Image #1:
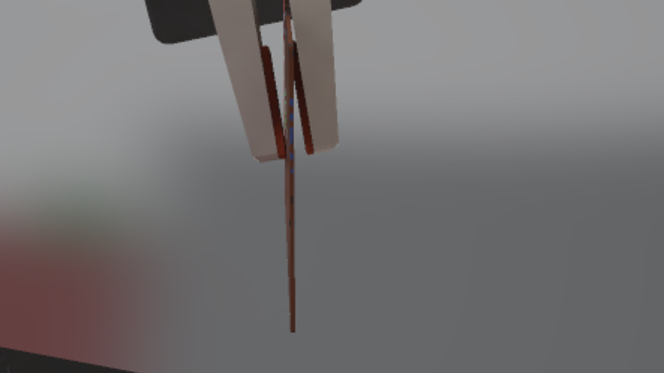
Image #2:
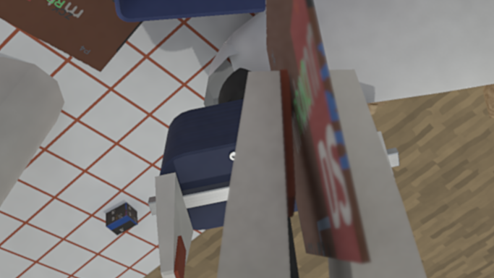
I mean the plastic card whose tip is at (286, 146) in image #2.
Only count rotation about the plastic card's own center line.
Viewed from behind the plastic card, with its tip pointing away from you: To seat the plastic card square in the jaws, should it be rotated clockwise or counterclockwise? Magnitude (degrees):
clockwise, 9°
